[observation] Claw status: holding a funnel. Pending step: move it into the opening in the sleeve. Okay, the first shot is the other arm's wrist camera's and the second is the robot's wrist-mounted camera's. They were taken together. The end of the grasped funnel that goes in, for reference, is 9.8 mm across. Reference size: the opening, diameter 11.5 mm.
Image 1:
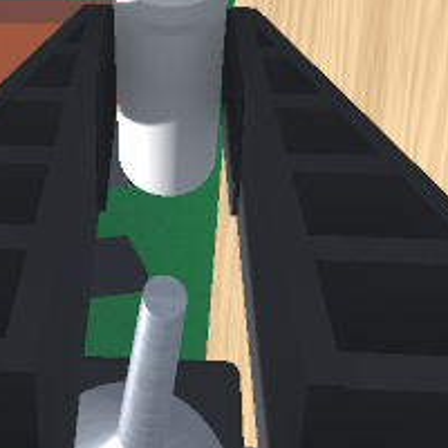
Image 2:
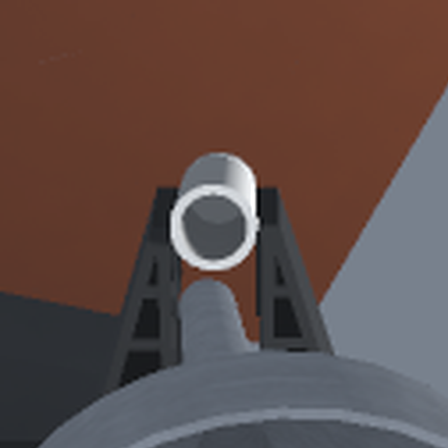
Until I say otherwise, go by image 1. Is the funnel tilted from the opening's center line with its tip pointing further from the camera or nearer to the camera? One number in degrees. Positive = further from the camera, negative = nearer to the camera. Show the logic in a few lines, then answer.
Tip at (164, 296)
30 mm back along its center line: (148, 390)
If it were straight, that would be at (163, 376)
The difference has a component of 15.9 px nearer to the camera
At about 5.77 px/mm, that's 15.9 / 5.77 = 2.8 mm
Its tail end leans asin(2.8 / 30) = 5° that way, so its tip points further from the camera
Final answer: 5
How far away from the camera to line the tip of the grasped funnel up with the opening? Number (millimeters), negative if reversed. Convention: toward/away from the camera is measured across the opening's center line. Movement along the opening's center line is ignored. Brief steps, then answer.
Tip at (164, 296), opening at (167, 152)
Gap along the axis ≈ 34.7 mm
Pushed straight in, it lands at (166, 174)
Its miss has a component of 22.8 px nearer to the camera
Scale that way ≈ 5.78 px/mm
Offset = 22.8 / 5.78 = 3.9 mm
Final answer: 3.9
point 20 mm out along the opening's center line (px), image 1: (166, 226)
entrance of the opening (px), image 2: (213, 227)
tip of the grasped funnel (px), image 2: (207, 305)
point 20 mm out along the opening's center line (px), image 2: (209, 254)
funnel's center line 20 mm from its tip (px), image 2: (217, 361)
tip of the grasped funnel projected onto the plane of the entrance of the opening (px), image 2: (214, 250)
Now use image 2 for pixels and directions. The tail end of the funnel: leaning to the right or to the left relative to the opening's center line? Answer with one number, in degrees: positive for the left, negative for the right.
-5
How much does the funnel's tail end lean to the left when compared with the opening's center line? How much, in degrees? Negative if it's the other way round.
-5
